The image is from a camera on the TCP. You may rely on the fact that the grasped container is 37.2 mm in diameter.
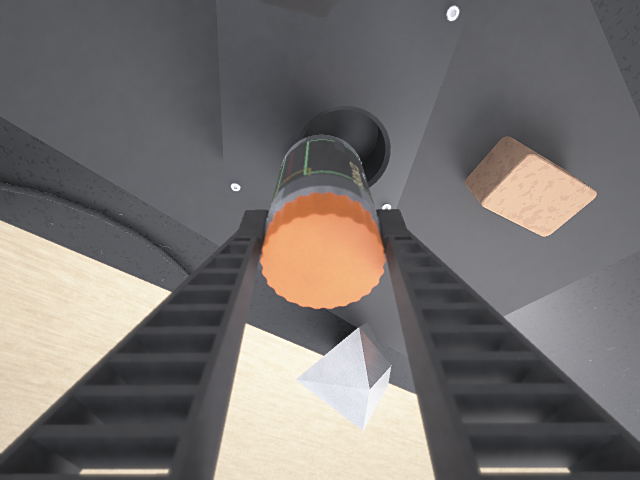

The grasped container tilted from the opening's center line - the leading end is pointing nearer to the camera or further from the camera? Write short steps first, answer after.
Leading end at (321, 173)
50 mm back along its center line: (322, 236)
If it were straight, that would be at (322, 242)
The difference has a component of 5.7 px nearer to the camera
At about 2.38 px/mm, that's 5.7 / 2.38 = 2.4 mm
Its back end leans asin(2.4 / 50) = 3° that way, so its leading end points further from the camera
Answer: further

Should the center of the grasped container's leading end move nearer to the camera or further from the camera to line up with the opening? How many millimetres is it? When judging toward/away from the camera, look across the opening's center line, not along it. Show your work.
Leading end at (321, 173), opening at (343, 155)
Gap along the axis ≈ 3.4 mm
Pushed straight in, it lands at (321, 170)
Its miss has a component of 13.2 px further from the camera
Scale that way ≈ 2.01 px/mm
Offset = 13.2 / 2.01 = 6.6 mm
Answer: nearer, 6.6 mm

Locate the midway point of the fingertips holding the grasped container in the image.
(322, 217)

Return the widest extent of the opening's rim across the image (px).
87 px

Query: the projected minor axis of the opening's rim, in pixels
81 px

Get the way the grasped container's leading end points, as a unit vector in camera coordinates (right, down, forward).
[0.00, -0.57, 0.82]
